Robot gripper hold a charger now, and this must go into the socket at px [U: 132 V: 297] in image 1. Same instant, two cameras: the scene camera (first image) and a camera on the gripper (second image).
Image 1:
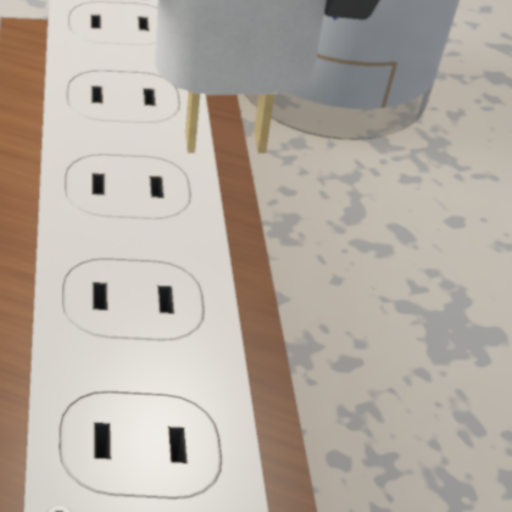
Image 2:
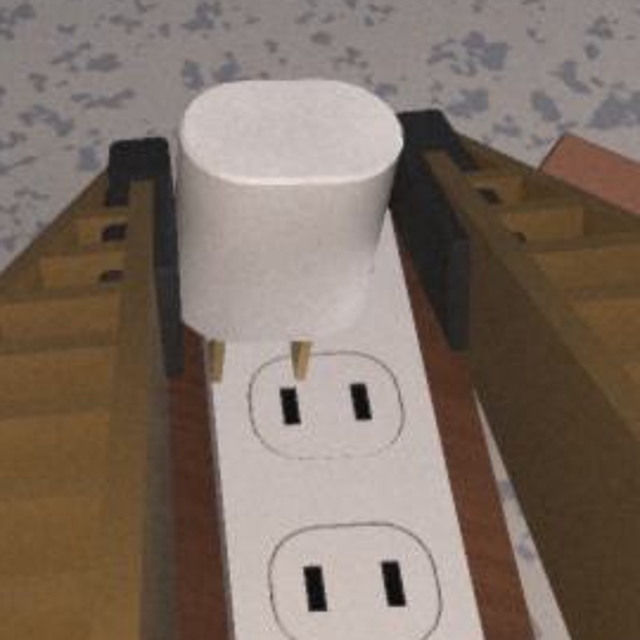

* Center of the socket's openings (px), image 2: [325, 403]
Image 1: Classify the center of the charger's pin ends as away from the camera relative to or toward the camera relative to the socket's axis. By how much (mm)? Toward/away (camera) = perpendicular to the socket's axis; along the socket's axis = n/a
Away, 13 mm
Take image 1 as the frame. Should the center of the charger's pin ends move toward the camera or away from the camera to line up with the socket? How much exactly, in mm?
Toward, 13 mm
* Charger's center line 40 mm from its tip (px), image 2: [283, 181]
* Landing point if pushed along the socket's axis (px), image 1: [203, 264]
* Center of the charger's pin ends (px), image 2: [255, 365]
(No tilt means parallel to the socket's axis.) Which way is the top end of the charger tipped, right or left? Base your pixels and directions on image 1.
It's tipped left.
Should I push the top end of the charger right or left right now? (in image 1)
Right
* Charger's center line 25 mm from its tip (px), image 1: [237, 29]
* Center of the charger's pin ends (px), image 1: [224, 143]
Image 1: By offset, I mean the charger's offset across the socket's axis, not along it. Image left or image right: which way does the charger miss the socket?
Image right
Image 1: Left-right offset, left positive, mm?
-13 mm
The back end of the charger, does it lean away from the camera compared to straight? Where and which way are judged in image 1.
No
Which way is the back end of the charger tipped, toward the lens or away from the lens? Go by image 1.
Toward the lens
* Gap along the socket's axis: 30 mm
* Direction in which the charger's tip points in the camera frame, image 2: [-0.02, 0.63, 0.78]
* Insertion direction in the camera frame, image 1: [-0.02, 0.78, 0.62]
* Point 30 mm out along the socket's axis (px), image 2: [340, 305]
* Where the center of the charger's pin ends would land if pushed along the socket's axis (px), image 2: [250, 460]
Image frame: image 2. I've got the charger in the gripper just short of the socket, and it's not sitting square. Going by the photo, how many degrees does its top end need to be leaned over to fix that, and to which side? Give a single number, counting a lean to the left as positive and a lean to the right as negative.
2.8°
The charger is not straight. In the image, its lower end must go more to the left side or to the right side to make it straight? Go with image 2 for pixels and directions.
right
